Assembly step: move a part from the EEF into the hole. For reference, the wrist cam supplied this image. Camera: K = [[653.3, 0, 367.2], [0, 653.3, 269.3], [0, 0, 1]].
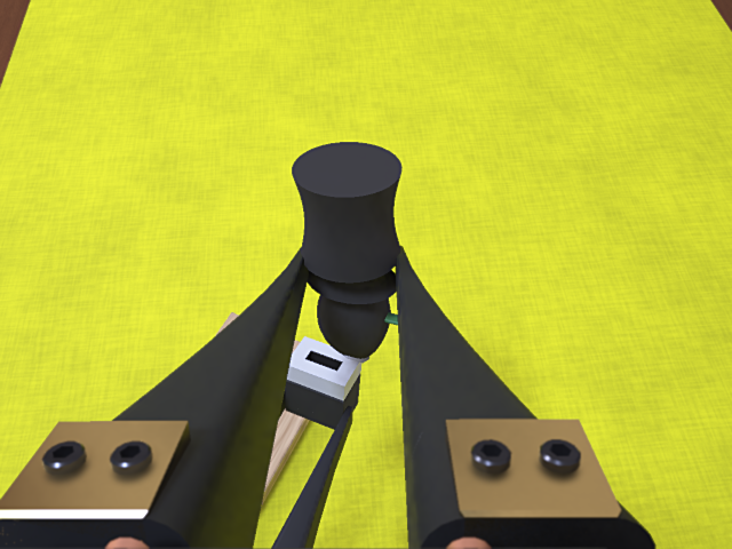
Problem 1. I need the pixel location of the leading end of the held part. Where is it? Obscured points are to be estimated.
(356, 358)
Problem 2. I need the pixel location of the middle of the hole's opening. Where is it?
(323, 360)
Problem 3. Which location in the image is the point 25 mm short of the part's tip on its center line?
(353, 300)
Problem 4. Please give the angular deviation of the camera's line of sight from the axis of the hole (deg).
43.2
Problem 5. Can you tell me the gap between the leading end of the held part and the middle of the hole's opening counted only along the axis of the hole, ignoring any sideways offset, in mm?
2
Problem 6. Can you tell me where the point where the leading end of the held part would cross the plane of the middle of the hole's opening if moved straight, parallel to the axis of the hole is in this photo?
(355, 362)
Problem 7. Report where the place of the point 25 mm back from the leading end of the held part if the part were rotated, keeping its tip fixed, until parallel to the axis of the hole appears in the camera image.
(360, 300)
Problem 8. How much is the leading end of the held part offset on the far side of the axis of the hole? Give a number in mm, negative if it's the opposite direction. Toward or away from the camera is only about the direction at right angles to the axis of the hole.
0
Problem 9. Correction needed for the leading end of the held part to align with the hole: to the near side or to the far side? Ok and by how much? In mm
0 mm
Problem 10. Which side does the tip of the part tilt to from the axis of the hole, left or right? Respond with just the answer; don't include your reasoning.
Right
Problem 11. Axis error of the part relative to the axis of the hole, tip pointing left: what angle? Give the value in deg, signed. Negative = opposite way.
-5.1
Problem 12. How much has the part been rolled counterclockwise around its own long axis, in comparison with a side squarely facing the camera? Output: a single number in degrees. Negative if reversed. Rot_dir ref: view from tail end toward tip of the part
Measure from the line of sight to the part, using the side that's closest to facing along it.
-24.7
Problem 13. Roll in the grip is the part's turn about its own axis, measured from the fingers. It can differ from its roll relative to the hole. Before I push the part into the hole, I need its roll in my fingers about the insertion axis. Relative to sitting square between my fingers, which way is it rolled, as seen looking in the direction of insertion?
Clockwise
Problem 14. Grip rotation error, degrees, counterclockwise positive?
-21.2°
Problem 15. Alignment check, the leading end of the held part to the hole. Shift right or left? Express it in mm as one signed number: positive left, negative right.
10
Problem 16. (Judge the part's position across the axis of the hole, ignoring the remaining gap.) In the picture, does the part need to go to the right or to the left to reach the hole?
It needs to go to the left.
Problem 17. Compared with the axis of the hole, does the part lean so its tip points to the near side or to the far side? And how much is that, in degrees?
0.6 deg to the far side
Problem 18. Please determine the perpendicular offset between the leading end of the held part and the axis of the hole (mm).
10
